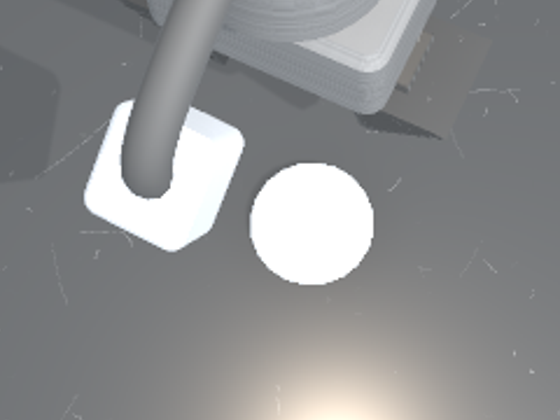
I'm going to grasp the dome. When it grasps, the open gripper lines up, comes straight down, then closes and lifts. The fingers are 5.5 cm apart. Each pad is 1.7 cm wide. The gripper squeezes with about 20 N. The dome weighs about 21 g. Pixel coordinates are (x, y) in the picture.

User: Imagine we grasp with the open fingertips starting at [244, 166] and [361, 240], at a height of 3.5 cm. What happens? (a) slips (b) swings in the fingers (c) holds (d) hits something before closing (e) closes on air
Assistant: e
